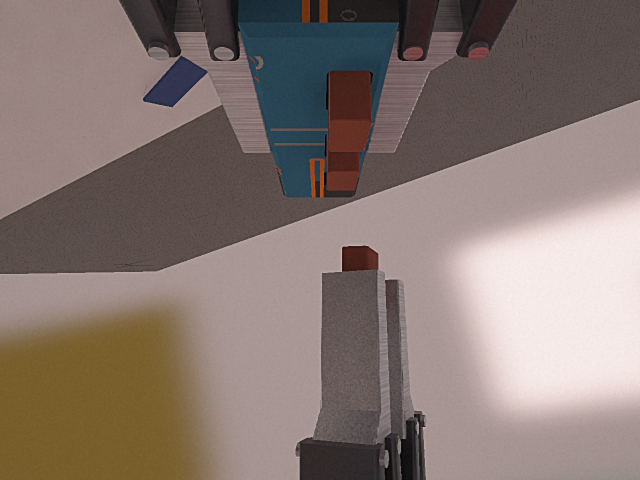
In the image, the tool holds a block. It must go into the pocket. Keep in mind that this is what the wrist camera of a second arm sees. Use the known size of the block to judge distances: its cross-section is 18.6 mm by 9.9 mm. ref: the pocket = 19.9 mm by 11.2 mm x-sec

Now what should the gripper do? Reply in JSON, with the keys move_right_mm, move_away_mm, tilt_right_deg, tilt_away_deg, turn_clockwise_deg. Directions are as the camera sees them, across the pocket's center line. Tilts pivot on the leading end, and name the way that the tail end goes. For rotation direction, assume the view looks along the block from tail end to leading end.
{"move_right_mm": -8.7, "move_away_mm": 5.1, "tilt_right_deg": 2, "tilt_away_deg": -1, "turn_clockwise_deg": 20}

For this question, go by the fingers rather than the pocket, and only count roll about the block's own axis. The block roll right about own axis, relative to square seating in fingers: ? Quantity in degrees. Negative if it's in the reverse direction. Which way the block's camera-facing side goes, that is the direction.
4

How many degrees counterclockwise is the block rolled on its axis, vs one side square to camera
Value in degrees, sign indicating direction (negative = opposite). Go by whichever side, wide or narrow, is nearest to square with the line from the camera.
15

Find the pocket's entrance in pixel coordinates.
(337,179)

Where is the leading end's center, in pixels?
(360,250)

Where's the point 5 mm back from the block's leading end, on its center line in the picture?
(360,263)

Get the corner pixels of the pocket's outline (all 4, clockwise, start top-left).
(324,171), (353,171), (349,187), (323,187)

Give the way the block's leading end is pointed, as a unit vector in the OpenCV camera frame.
[0.03, -0.98, 0.19]

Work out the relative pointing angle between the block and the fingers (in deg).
3°

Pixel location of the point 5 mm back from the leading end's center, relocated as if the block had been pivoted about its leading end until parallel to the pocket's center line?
(361,263)

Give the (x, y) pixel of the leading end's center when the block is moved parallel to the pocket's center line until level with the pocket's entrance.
(359,175)

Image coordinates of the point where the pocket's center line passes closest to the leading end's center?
(338,252)
